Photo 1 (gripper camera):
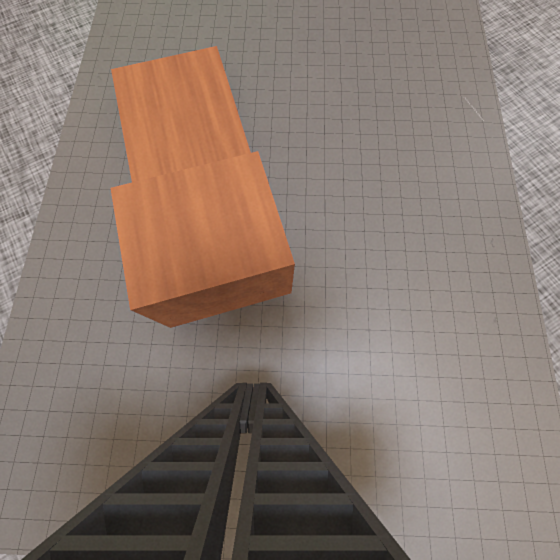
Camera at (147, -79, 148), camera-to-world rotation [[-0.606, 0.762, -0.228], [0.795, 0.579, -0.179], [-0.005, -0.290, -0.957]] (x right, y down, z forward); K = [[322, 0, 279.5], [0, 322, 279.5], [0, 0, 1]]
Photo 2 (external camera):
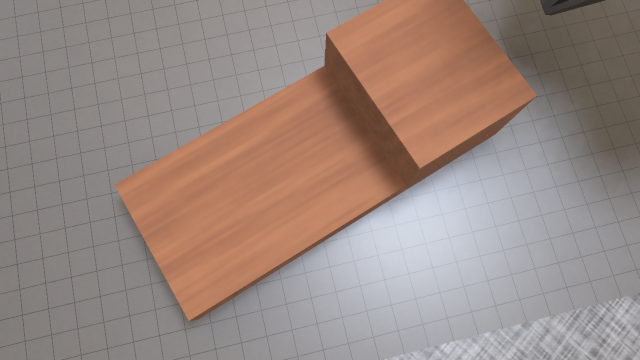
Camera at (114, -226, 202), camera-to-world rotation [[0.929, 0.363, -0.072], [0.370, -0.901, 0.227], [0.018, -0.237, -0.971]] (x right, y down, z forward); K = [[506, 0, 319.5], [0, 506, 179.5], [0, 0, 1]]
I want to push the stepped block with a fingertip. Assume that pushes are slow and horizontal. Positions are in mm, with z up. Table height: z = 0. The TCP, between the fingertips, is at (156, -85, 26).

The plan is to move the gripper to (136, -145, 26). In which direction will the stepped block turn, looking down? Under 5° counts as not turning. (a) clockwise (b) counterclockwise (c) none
a

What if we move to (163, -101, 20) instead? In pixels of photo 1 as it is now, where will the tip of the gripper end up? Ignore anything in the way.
(209, 376)

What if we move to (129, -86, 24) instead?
(296, 327)
